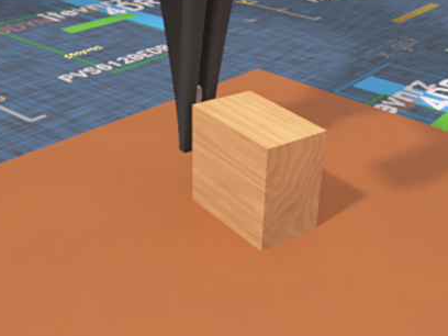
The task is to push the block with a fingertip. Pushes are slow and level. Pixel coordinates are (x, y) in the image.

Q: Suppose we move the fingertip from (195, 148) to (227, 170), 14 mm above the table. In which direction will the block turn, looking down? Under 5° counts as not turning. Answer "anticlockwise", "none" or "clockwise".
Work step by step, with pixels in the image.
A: In the image, it goes mostly right.
The center of mass is at (255, 167). Projected to the push's height, it's at (254, 186).
The push's line passes through the center of mass.
Pushing right, through the center of mass, slides it with almost no turn.
Answer: none
